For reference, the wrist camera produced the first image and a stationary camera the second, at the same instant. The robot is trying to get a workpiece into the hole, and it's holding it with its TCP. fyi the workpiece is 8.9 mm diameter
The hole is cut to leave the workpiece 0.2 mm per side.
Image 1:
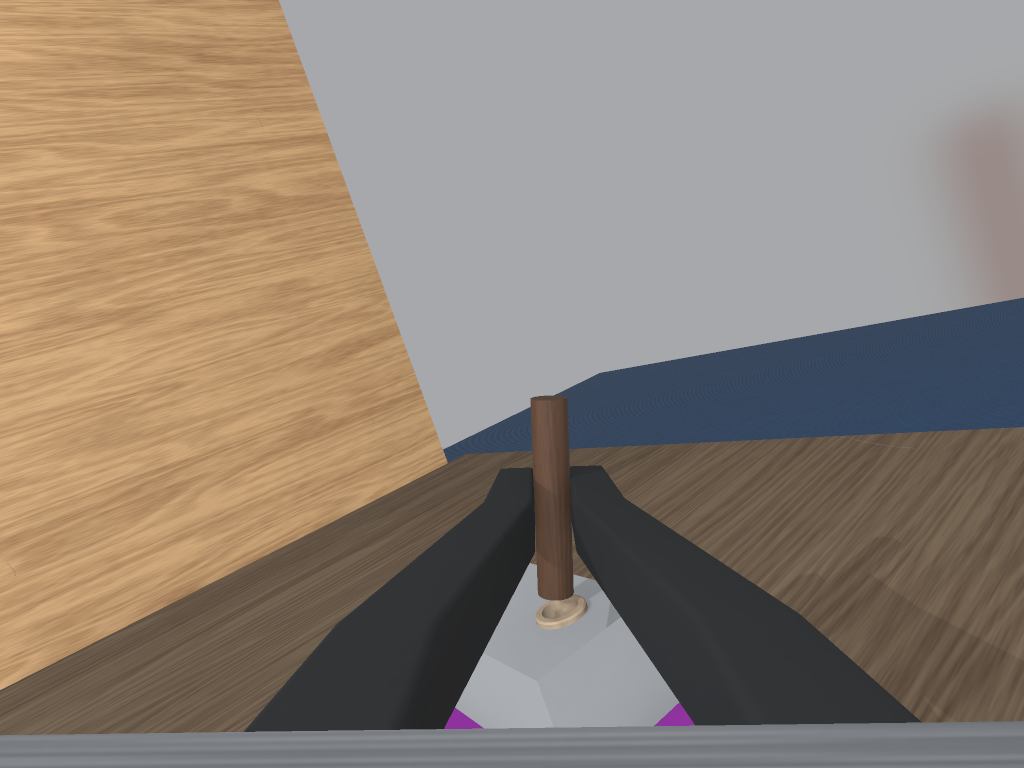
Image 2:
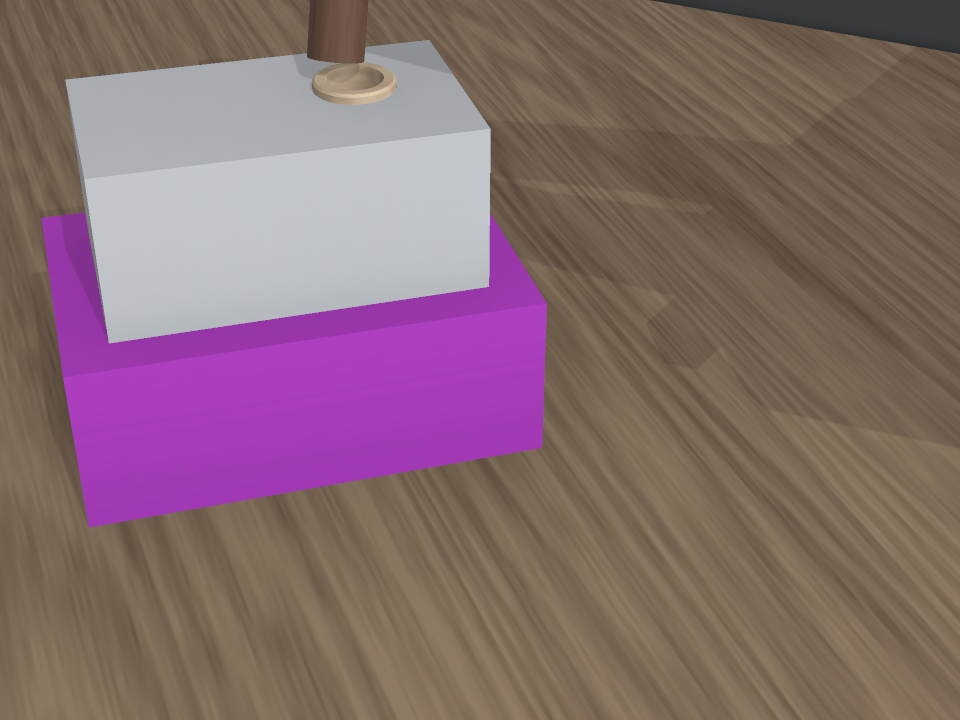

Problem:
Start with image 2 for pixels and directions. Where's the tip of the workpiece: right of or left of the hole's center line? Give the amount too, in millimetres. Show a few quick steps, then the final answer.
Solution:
Leading end at [335, 59], hole at [354, 77]
Gap along the axis ≈ 2.7 mm
Pushed straight in, it lands at [336, 75]
Its miss has a component of 17.6 px left
Scale that way ≈ 6.46 px/mm
Offset = 17.6 / 6.46 = 2.7 mm
Final answer: left, 2.7 mm
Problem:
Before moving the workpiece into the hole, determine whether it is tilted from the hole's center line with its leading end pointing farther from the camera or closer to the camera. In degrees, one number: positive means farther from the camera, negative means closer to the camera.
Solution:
-15
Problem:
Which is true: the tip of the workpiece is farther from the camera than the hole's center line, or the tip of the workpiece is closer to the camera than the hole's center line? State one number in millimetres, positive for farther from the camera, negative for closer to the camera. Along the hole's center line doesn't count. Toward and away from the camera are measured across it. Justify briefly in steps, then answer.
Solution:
Image 2: leading end at [335, 59], hole at [354, 77]
Image 1: leading end at [555, 592], hole at [559, 608]
Let g be the gap along the axis, d the offset away from image 2's camera, and s the offset to the right in image 2
s ≈ -2.7 mm
In image 2 it looks 2.9 mm out along the axis: 0.92 g + 0.4 d = 2.9
In image 1 it looks 0.3 mm across the axis (right is positive): 0.95 d + 0.32 s = 0.3
Solving: g = 2.6 mm, d = 1.2 mm
Final answer: +1.2
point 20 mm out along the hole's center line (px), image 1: [533, 532]
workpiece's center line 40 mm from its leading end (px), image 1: [550, 433]
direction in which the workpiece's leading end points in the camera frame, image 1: [0.04, 0.99, 0.11]
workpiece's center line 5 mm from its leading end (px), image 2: [337, 26]
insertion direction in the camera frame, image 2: [0.00, 0.83, 0.56]
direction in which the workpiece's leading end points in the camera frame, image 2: [-0.09, 0.95, 0.30]
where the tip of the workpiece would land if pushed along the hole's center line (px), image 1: [559, 602]
